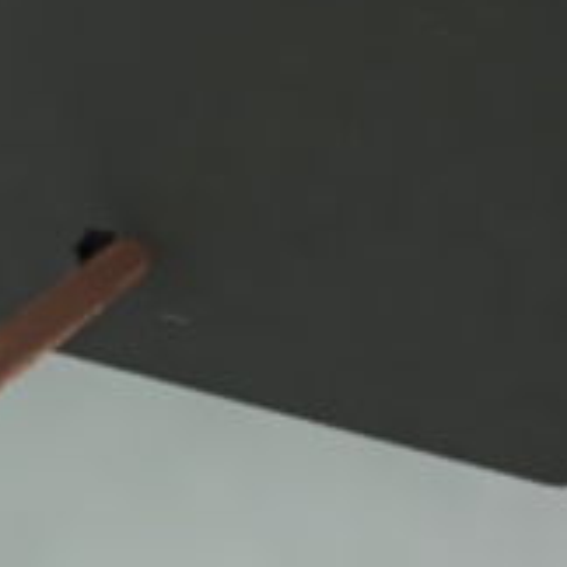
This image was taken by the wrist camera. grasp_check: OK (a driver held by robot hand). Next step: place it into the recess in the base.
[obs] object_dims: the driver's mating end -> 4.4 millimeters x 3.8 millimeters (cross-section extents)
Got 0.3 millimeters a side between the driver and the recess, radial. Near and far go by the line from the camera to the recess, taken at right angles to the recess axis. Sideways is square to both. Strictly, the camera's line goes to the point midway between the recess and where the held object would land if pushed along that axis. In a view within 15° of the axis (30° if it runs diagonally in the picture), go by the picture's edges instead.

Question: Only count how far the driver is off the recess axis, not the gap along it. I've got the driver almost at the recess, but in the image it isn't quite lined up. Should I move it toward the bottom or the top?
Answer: top

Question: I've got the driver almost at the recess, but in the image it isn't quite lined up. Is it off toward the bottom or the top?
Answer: bottom

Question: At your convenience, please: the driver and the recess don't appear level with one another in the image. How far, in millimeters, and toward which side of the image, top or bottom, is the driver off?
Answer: Toward the bottom, 2.0 mm

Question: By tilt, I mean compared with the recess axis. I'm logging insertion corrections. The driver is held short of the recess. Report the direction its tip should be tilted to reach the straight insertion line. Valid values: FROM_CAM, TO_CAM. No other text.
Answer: FROM_CAM

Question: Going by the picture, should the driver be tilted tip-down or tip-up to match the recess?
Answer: tip-down

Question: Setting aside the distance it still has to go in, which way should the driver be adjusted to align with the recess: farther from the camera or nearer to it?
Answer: Farther

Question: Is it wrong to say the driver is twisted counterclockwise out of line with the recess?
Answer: No
